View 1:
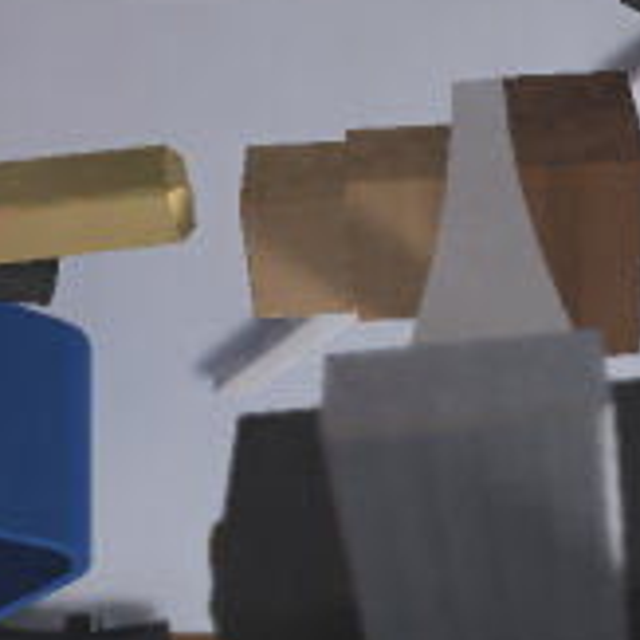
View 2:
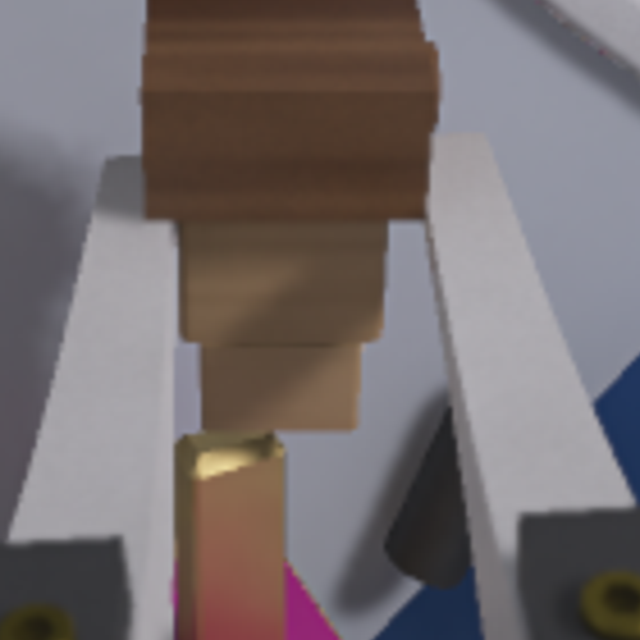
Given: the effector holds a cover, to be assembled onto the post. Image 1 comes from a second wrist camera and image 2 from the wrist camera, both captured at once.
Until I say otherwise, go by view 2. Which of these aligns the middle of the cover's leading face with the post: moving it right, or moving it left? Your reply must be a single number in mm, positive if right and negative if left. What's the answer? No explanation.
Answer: -5.2
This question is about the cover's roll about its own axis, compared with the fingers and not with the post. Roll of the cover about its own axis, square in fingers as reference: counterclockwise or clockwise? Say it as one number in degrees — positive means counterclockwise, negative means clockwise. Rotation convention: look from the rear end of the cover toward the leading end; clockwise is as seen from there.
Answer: 0
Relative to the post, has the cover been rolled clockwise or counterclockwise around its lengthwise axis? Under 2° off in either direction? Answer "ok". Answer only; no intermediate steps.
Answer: clockwise
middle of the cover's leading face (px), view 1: (250, 231)
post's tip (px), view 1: (189, 192)
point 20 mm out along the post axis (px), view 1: (378, 172)
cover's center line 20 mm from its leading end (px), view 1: (437, 222)
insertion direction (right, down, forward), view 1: [-0.99, 0.11, -0.05]
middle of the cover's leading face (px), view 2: (277, 395)
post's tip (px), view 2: (227, 435)
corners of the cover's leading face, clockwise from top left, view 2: (201, 359), (351, 358), (358, 433), (200, 433)
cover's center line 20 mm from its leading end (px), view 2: (280, 233)
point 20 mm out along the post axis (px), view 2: (223, 270)
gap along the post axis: 5.7 mm
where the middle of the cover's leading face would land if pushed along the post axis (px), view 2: (278, 440)
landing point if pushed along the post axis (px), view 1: (196, 237)
